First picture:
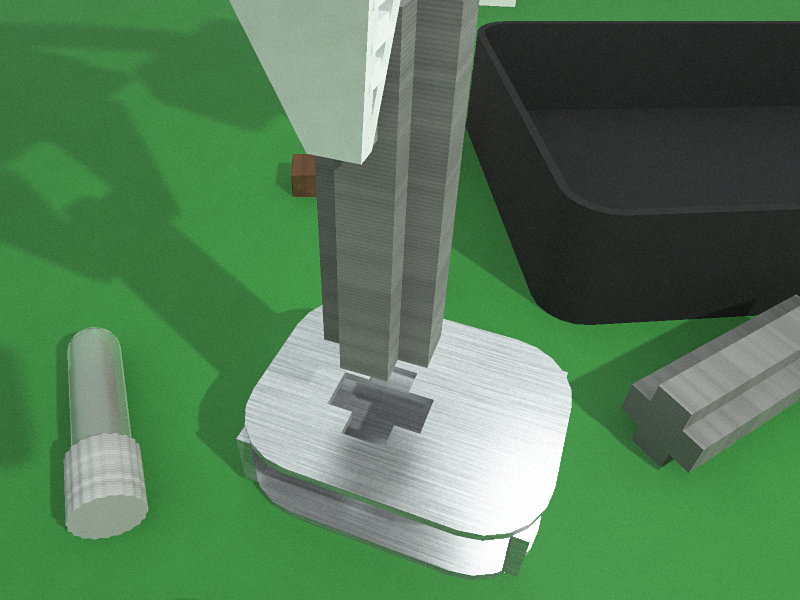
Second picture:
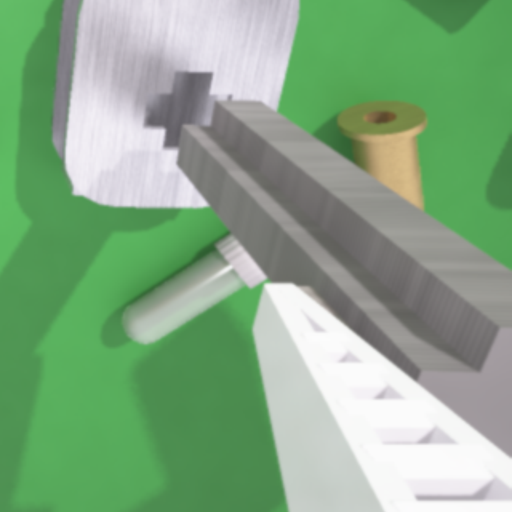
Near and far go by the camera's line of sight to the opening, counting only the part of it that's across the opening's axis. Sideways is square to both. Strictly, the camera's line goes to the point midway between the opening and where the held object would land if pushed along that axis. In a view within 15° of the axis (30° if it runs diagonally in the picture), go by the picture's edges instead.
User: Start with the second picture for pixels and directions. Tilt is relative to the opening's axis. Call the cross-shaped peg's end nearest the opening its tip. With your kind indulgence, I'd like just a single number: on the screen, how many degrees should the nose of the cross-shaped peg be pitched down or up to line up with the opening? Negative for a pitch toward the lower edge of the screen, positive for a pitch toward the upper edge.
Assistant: -2°
